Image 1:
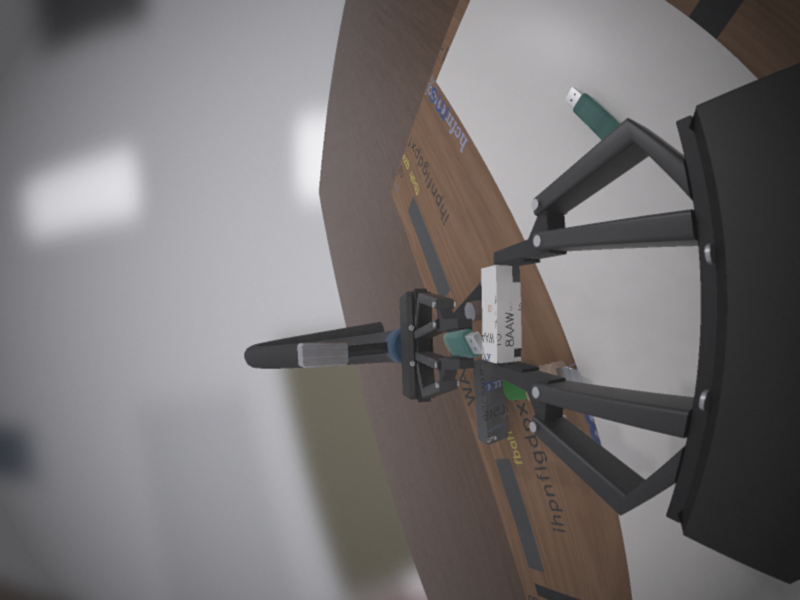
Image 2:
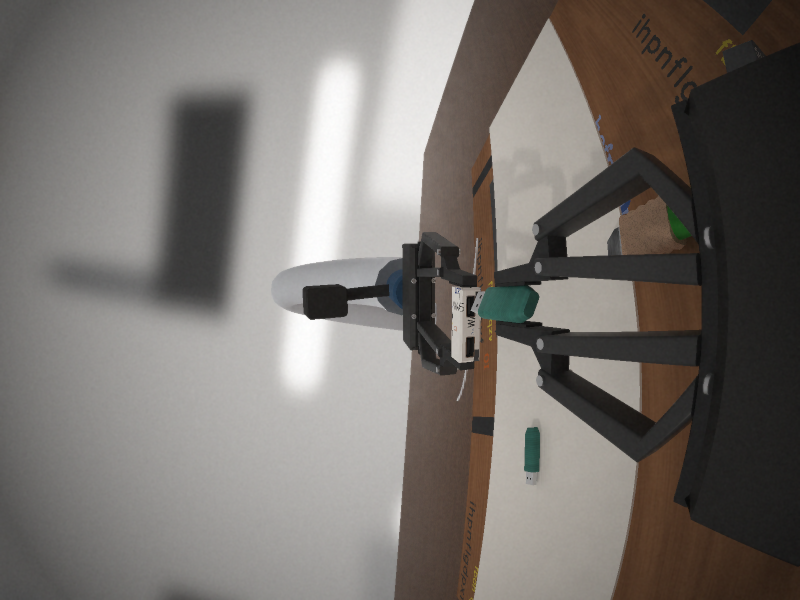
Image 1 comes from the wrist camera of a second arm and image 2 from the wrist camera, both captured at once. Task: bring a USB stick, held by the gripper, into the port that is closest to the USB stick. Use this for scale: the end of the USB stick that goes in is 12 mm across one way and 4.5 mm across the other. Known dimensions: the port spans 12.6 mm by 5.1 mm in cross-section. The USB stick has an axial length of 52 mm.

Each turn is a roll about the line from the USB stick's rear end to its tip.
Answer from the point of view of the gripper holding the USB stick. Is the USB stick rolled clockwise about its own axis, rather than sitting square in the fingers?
Yes

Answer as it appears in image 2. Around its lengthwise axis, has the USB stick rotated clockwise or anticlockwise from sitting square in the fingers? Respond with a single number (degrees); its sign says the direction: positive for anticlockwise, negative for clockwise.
-27.1

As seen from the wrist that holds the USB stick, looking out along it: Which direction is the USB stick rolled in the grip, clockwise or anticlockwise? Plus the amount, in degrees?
Clockwise, 27.1 degrees
